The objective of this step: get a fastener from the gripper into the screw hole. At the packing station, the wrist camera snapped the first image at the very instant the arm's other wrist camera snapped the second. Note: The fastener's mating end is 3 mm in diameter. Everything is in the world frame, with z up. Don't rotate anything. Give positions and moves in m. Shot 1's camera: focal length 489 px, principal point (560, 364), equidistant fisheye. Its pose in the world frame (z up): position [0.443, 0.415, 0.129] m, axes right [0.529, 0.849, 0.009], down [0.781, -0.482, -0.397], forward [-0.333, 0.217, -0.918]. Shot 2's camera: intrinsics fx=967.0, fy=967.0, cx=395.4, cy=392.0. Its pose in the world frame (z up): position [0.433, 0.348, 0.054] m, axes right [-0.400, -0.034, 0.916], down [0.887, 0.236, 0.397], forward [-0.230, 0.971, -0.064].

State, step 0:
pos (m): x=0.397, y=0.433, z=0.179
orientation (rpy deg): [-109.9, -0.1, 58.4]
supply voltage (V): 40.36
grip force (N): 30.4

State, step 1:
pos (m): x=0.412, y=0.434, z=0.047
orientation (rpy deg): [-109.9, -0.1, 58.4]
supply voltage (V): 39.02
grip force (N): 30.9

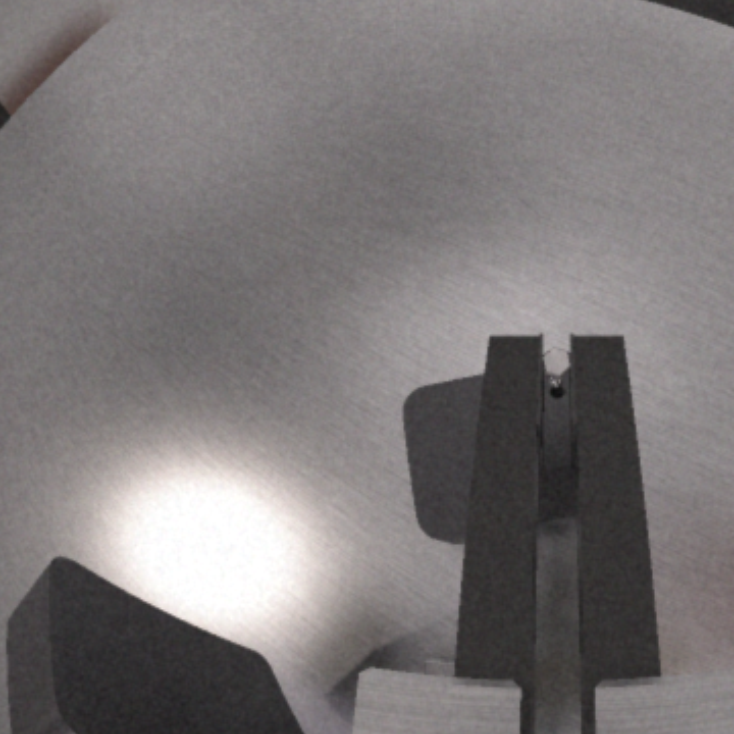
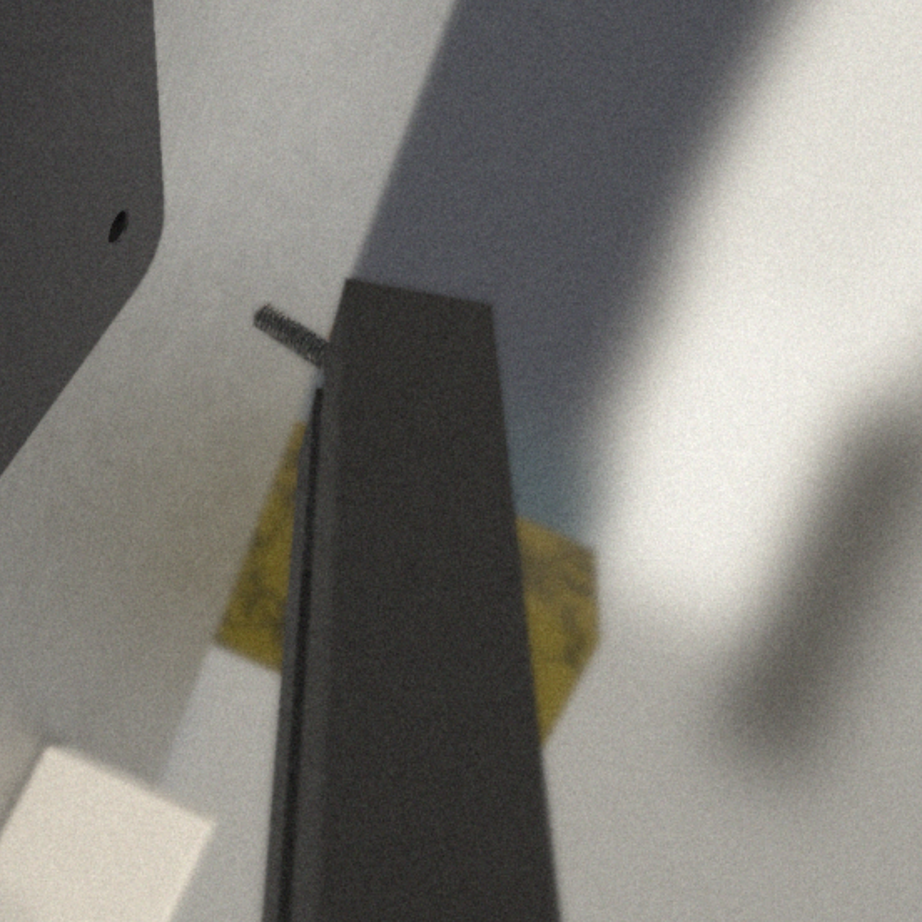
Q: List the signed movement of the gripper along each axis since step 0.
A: x=0.015, y=0.001, z=-0.132

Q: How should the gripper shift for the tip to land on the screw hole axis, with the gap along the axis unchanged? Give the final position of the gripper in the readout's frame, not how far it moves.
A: x=0.409, y=0.436, z=0.047
